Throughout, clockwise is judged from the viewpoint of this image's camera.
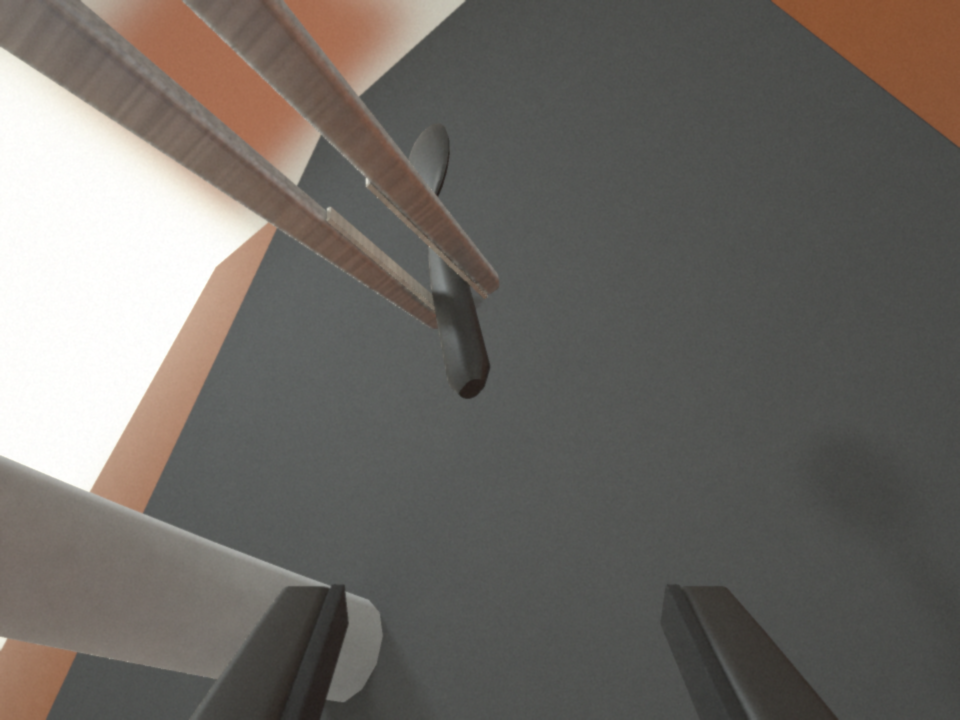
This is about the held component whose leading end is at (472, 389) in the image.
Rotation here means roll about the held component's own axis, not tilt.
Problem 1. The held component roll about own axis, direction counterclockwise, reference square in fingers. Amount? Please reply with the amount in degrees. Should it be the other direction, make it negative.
+19

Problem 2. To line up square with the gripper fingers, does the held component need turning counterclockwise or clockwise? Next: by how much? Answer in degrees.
19 degrees clockwise
